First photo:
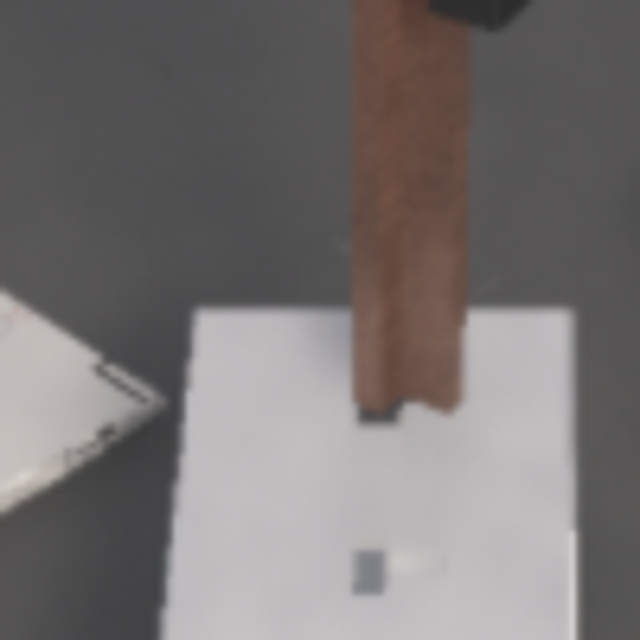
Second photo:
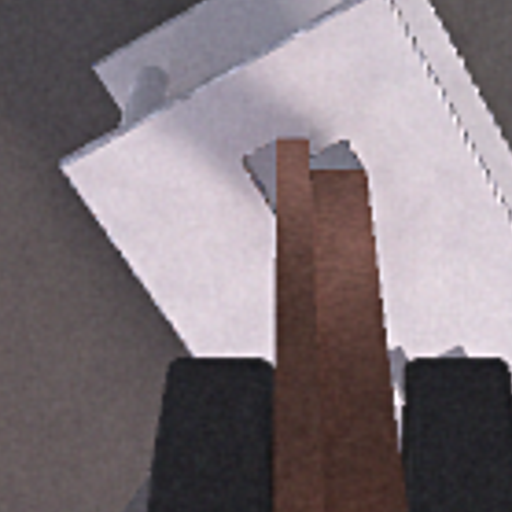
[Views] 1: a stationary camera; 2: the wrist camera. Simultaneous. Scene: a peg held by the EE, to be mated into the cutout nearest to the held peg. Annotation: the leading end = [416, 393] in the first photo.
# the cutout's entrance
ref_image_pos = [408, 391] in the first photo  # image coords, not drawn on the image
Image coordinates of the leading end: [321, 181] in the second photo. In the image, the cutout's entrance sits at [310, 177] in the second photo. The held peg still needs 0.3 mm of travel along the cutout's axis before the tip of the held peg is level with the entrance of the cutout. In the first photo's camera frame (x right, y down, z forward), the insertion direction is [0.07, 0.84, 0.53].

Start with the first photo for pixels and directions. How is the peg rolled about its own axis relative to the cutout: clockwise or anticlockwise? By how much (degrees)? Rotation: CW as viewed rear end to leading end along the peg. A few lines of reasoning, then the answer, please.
Across its leading end, its midline runs from [376, 378] to [457, 409]
Matched to the cutout, that would run from [369, 392] to [464, 394]
So it's rolled about 30° clockwise
So: Clockwise, 30 degrees

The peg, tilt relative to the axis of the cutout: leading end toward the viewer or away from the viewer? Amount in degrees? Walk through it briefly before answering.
Leading end at [416, 393]
50 mm back along its center line: [420, 14]
If it were straight, that would be at [403, 13]
The difference has a component of 1.0 px toward the viewer
At about 5.27 px/mm, that's 1.0 / 5.27 = 0.2 mm
Its rear end leans asin(0.2 / 50) = 0° that way
So: 0 degrees

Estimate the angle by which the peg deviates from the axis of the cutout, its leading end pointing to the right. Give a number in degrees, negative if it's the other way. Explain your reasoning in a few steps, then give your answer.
Leading end at [416, 393]
50 mm back along its center line: [420, 14]
If it were straight, that would be at [403, 13]
The difference has a component of 17.0 px to the right
At about 9.61 px/mm, that's 17.0 / 9.61 = 1.8 mm
Its rear end leans asin(1.8 / 50) = 2° that way, so its leading end points to the left
So: -2

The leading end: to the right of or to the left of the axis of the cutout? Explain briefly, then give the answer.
Leading end at [416, 393], cutout at [408, 391]
Gap along the axis ≈ 0.3 mm
Pushed straight in, it lands at [416, 395]
Its miss has a component of 8.7 px to the right
Scale that way ≈ 9.13 px/mm
Offset = 8.7 / 9.13 = 1.0 mm
So: Right

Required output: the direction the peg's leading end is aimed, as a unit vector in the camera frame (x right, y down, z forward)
[0.04, 0.84, 0.54]

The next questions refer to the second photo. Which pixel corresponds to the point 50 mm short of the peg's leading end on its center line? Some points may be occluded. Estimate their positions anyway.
[334, 399]

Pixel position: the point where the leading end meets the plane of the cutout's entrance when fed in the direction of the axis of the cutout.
[321, 179]
